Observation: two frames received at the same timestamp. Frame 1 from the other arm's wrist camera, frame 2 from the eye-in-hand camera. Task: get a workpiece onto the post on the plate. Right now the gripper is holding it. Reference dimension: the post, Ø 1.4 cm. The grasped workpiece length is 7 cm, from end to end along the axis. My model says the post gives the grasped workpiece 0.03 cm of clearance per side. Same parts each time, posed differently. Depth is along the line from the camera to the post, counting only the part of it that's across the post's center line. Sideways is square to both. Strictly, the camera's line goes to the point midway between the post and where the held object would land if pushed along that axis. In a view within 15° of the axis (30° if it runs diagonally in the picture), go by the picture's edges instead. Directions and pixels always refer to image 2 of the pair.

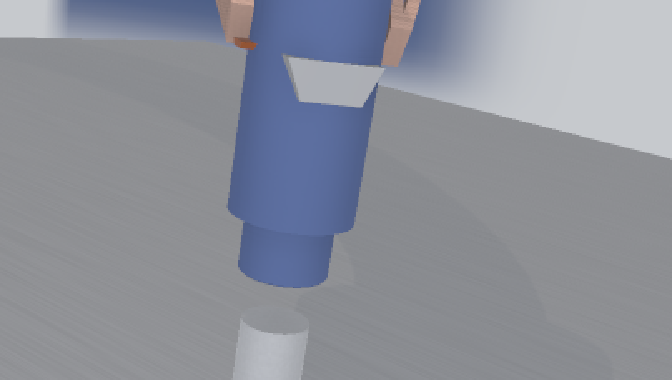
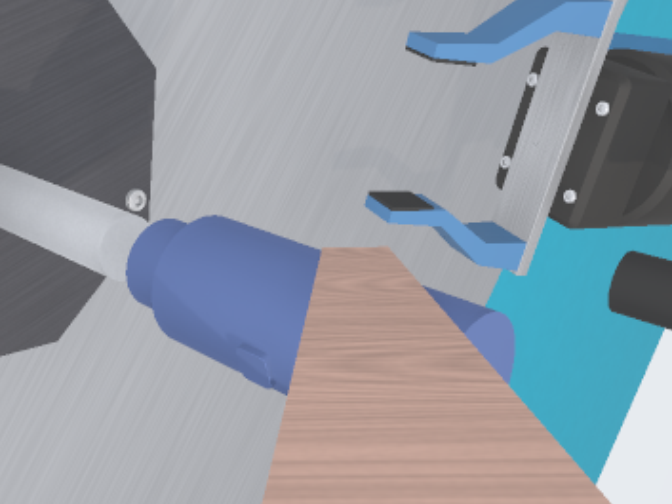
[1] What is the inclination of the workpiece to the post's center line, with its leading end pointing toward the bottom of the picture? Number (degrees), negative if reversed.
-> 0
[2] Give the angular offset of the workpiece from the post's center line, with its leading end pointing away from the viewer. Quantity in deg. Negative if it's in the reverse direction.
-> 0
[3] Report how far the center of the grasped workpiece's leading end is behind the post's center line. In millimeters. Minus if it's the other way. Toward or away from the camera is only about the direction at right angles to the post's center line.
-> 0
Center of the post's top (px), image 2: (127, 248)
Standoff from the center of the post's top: 11 mm

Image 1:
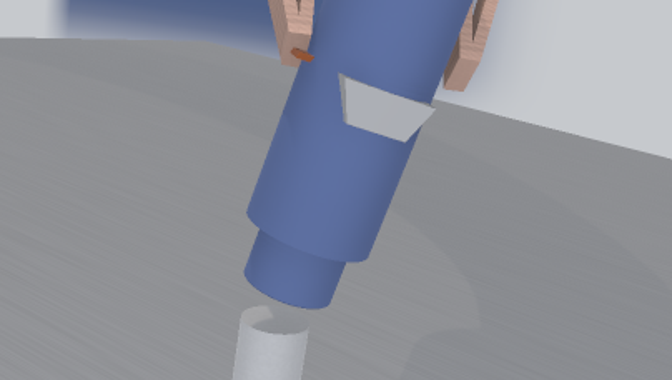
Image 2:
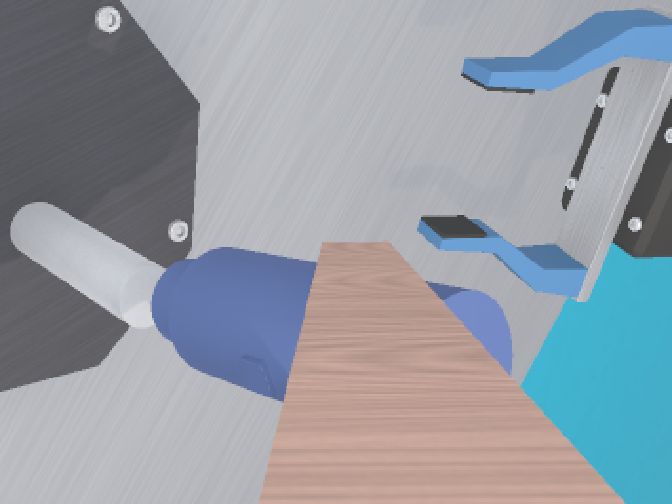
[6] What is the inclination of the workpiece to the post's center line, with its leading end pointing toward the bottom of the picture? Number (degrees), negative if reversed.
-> 9
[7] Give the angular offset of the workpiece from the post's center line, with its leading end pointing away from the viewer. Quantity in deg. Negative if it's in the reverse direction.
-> 8
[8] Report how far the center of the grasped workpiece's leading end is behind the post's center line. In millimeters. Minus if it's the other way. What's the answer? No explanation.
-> 2
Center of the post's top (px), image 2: (148, 297)
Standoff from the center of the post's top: 9 mm
